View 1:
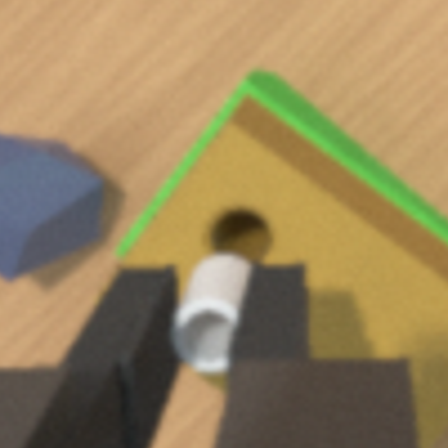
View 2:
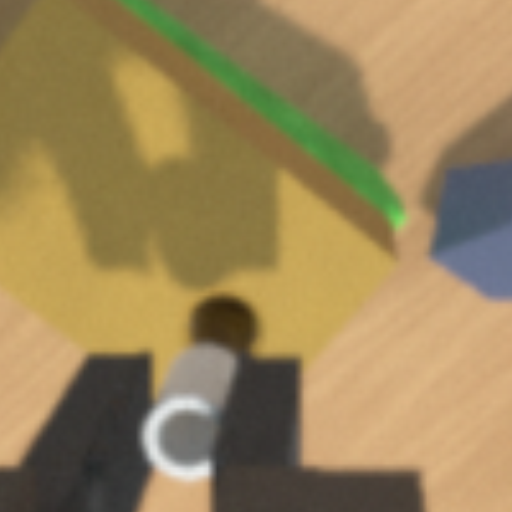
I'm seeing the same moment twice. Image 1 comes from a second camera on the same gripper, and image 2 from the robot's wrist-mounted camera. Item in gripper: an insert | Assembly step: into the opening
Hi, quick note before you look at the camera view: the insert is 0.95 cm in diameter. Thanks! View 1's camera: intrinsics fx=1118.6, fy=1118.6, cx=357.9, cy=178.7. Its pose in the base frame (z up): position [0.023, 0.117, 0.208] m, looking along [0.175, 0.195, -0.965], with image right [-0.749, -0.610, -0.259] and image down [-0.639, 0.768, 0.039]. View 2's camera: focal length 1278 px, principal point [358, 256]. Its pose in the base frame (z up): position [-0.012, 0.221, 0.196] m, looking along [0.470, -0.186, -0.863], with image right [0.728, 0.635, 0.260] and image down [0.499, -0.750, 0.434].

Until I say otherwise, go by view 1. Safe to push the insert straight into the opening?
Yes. It's lined up and straight, so slide it straight in.
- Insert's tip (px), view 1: [224, 288]
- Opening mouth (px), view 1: [240, 241]
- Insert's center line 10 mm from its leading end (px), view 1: [216, 315]
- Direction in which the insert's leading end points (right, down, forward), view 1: [0.00, -0.25, 0.97]
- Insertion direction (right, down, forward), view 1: [0.00, -0.25, 0.97]
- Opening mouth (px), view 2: [222, 329]
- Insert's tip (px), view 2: [205, 383]
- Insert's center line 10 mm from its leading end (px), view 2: [195, 413]
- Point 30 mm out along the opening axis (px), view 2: [197, 410]
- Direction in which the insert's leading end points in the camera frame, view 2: [0.00, -0.25, 0.97]
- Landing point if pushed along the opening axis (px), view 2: [222, 329]
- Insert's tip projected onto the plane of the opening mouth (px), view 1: [240, 241]
